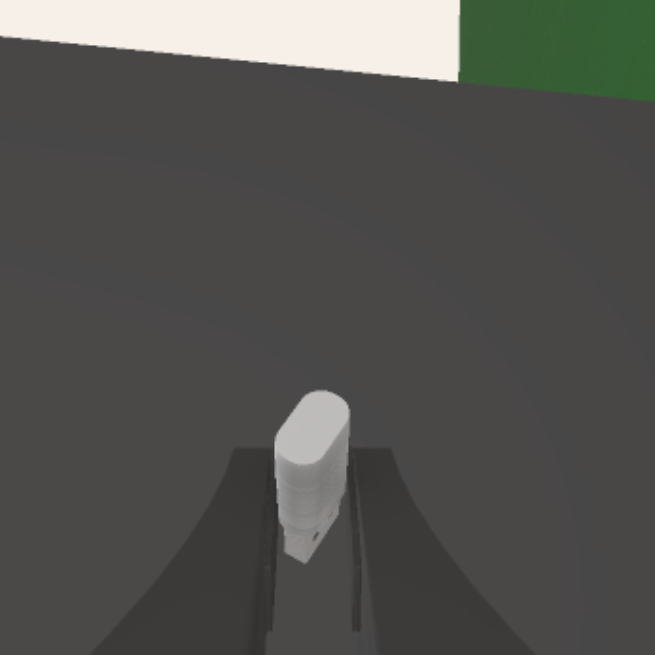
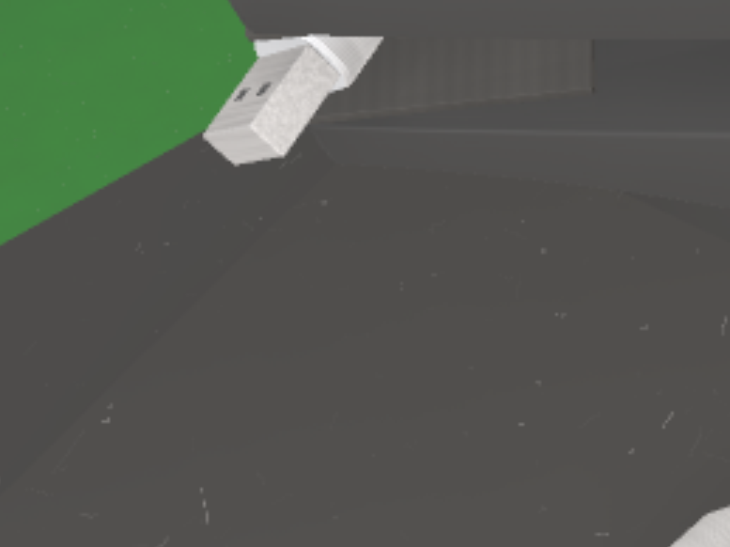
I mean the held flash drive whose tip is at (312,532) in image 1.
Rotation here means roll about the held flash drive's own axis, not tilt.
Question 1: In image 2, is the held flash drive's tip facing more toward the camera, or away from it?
toward
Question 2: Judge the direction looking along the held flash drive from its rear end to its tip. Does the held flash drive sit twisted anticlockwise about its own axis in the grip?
no
